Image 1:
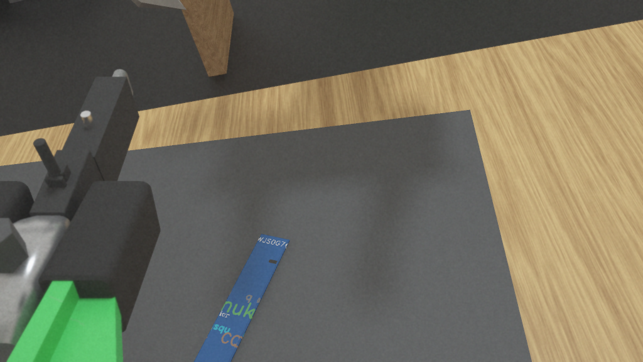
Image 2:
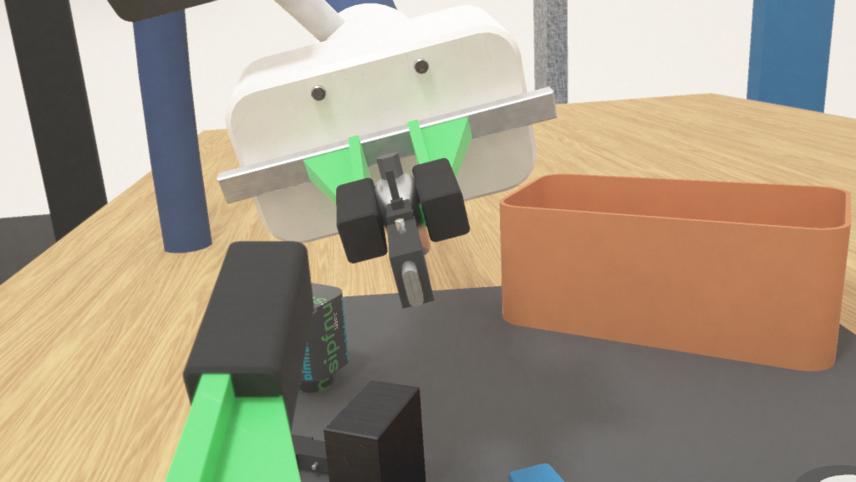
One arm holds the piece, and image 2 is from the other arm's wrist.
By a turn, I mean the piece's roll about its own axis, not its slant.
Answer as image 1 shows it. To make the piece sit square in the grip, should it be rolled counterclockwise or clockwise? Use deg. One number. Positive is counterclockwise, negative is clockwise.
0
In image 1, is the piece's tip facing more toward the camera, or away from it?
Away
